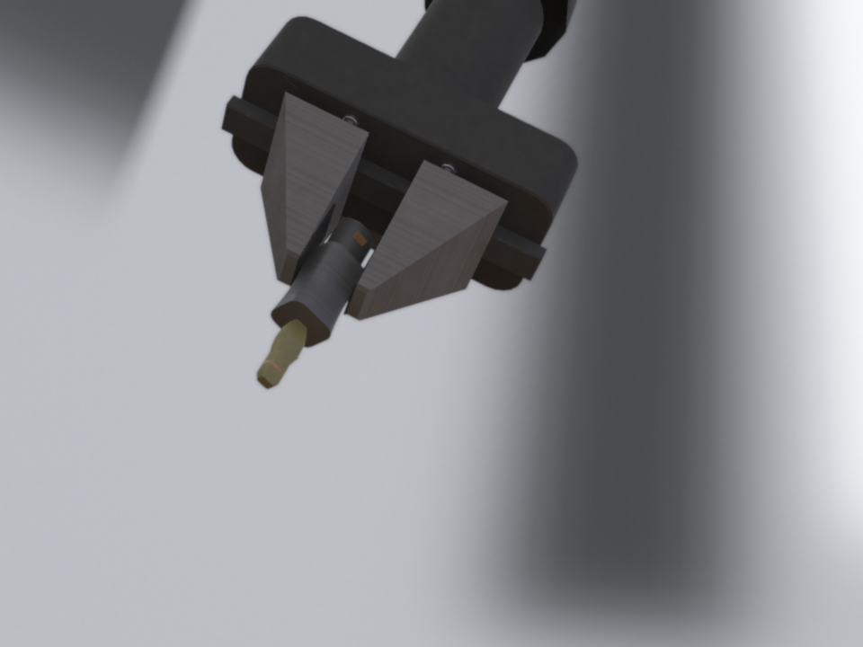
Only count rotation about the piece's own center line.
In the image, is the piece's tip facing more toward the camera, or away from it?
Toward
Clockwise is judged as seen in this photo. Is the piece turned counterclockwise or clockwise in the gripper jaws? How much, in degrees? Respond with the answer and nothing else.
Clockwise, 30°
